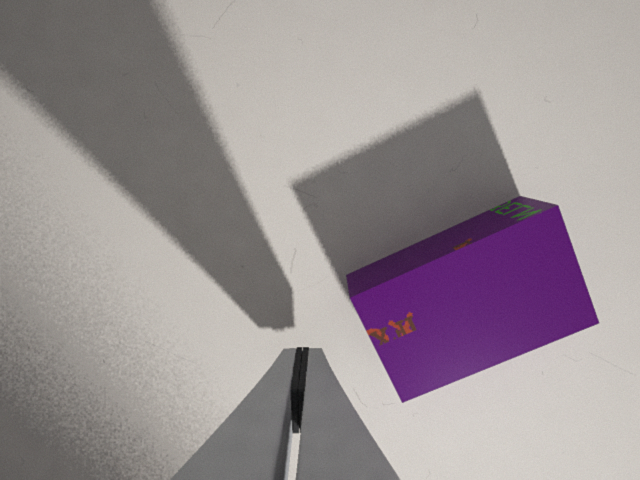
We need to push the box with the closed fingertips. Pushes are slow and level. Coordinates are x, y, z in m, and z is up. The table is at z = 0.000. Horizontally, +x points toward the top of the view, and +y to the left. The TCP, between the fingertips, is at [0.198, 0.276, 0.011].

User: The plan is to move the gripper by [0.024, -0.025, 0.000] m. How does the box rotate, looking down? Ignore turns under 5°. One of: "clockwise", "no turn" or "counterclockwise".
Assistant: clockwise

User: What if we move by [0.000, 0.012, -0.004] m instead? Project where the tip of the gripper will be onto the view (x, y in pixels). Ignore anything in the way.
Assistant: [272, 359]

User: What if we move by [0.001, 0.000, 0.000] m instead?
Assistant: [303, 362]

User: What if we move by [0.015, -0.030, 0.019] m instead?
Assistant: [397, 356]

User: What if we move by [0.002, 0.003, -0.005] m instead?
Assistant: [296, 353]
